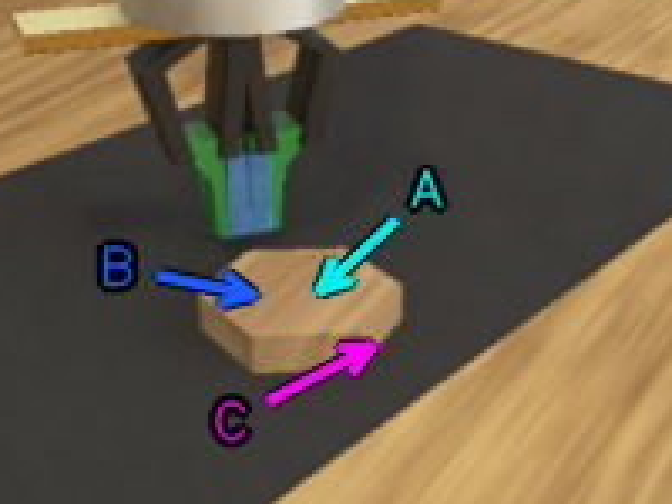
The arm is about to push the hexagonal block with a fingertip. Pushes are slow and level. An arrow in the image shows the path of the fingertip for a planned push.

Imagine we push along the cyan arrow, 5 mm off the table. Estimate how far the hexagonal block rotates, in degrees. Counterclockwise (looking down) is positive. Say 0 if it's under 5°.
0
